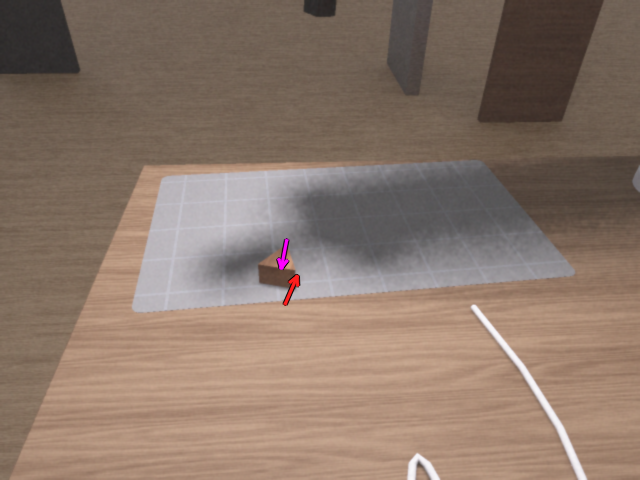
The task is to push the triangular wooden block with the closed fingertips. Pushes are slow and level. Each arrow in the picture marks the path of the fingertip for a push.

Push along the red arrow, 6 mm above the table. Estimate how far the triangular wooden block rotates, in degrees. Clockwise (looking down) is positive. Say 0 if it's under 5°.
-57
